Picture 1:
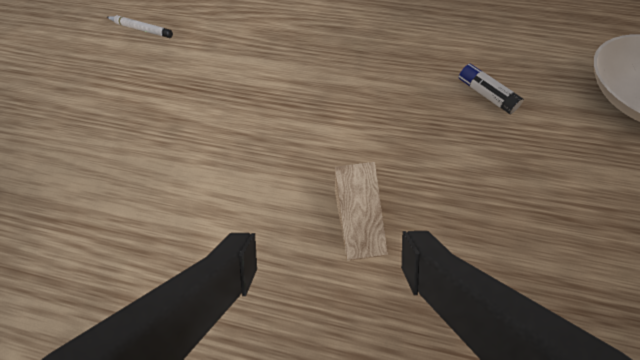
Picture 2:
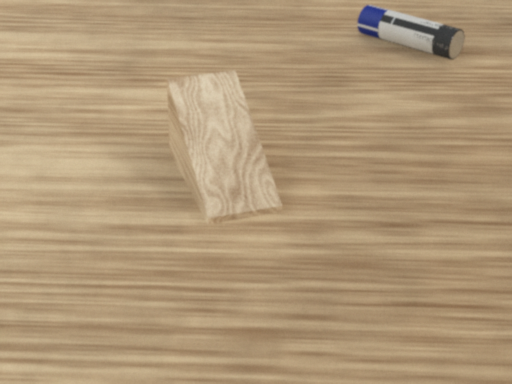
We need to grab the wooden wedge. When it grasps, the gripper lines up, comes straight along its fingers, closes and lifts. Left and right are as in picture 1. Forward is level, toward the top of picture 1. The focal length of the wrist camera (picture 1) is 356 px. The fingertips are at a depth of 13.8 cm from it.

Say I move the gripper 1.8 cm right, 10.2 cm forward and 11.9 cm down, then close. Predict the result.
It's held firmly, and lifts cleanly.

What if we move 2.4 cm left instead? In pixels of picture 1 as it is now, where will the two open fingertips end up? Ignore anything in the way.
(195, 251) and (339, 250)

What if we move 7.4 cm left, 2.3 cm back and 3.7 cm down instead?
(98, 333) and (224, 333)

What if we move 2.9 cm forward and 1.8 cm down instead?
(269, 206) and (387, 205)

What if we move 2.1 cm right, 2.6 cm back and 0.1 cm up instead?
(310, 321) and (474, 320)

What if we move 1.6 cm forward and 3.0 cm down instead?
(271, 242) and (387, 241)

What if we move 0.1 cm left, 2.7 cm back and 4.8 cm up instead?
(203, 285) and (444, 283)
